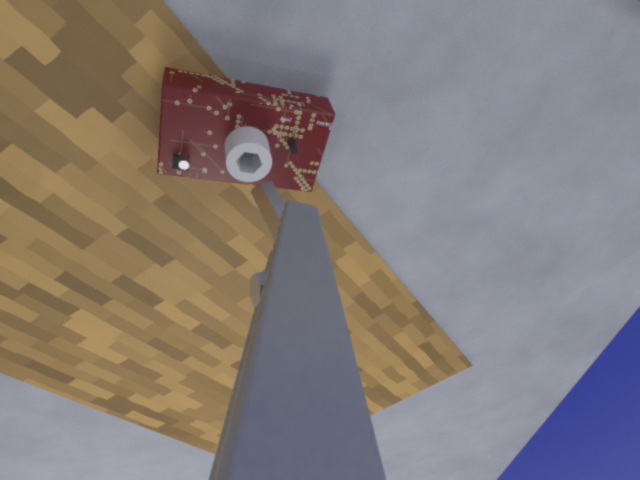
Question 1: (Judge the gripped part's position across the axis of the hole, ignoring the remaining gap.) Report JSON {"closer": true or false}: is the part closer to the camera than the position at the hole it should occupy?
{"closer": false}

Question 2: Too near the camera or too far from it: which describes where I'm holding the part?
Too far from it.

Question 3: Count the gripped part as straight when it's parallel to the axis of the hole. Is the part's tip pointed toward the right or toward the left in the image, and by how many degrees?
Toward the left, 11°

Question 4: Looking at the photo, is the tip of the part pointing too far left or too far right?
It's pointing too far left.

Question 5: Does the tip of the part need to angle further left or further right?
Further right

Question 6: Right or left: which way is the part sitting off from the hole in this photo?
right

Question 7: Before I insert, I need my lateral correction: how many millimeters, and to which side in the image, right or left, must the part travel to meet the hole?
3.4 mm, left

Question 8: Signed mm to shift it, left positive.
3.4 mm
